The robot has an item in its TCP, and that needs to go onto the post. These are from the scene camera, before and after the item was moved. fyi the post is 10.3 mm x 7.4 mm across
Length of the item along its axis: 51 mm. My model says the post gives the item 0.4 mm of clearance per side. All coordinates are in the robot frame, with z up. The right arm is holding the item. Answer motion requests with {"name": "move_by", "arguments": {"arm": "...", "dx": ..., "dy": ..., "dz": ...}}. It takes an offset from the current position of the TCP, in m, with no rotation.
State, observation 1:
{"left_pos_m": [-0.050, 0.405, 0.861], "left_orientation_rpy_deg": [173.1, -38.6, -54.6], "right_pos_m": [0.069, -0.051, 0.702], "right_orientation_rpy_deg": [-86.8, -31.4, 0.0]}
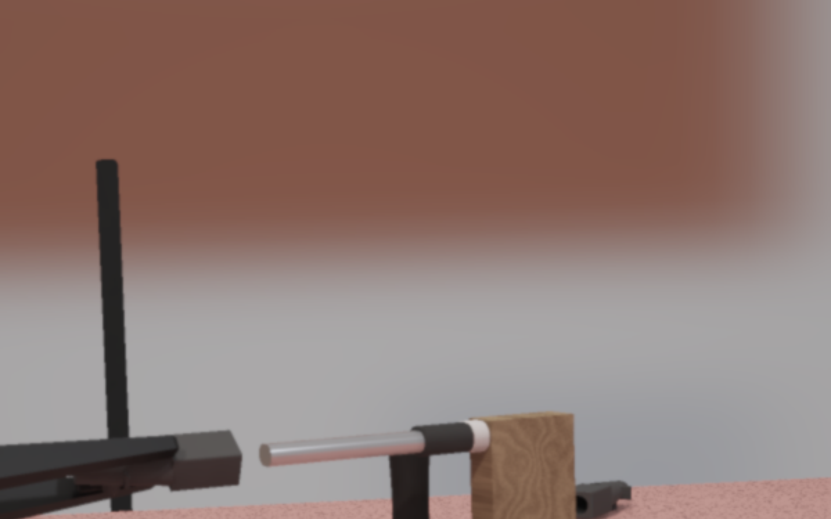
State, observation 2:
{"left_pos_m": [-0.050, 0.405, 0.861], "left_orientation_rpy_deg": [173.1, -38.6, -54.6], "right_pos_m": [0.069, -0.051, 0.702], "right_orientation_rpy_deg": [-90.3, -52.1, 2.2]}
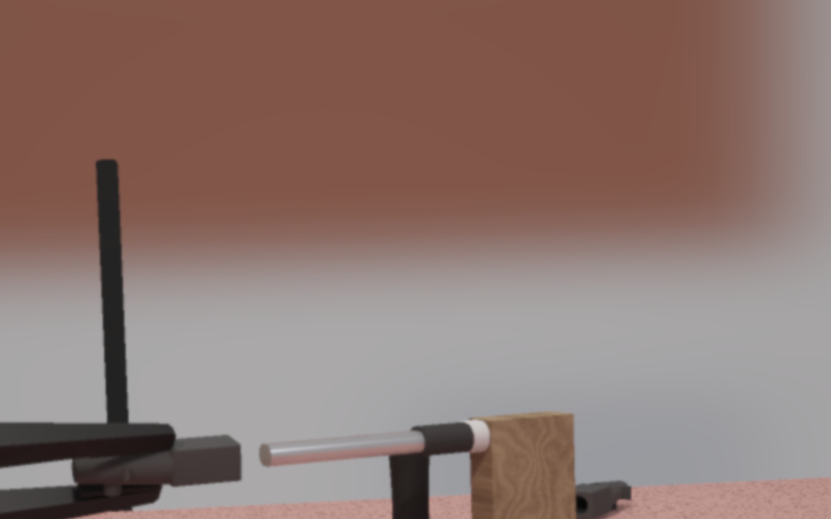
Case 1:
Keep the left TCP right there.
{"name": "move_by", "arguments": {"arm": "left", "dx": 0.000, "dy": 0.000, "dz": 0.000}}
